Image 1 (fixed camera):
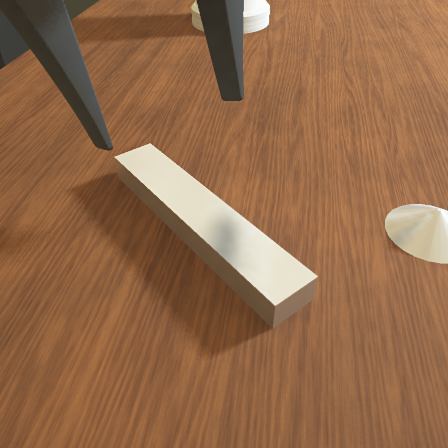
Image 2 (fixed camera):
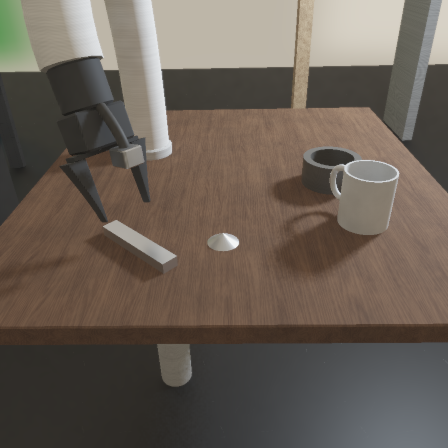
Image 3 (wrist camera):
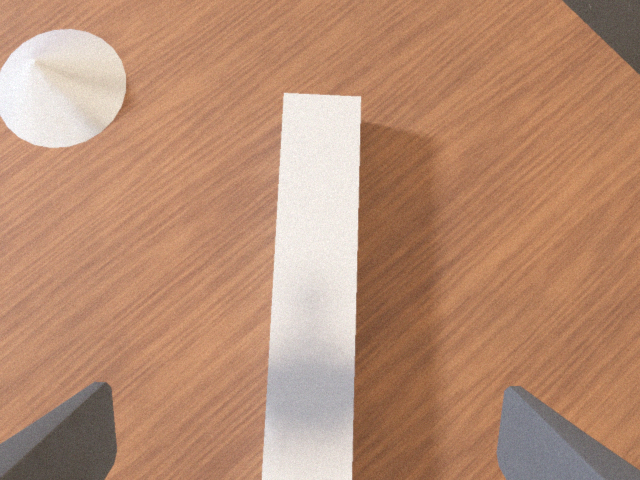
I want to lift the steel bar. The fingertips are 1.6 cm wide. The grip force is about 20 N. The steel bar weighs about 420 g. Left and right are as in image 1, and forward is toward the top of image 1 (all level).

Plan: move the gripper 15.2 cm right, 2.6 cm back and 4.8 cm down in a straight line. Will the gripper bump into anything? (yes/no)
no
